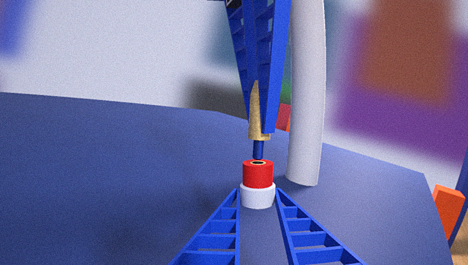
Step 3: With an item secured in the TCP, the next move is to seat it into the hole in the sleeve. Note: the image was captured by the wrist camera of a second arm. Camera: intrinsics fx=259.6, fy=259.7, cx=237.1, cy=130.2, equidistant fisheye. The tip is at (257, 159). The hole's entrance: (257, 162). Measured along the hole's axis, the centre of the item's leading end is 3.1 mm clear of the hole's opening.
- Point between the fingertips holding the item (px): (261, 131)
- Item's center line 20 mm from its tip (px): (260, 121)
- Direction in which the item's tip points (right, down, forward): [-0.05, 0.99, 0.12]
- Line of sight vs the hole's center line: 76°
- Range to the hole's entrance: 14.2 cm
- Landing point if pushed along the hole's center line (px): (257, 164)
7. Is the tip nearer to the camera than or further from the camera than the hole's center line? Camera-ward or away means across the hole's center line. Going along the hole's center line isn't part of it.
Nearer
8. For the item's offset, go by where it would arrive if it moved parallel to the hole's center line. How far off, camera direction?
4.7 mm too close to the camera.
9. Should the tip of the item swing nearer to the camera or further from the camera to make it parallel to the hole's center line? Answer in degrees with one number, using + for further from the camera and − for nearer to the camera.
1
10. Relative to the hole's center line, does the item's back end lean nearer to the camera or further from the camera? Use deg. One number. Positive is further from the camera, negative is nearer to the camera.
1
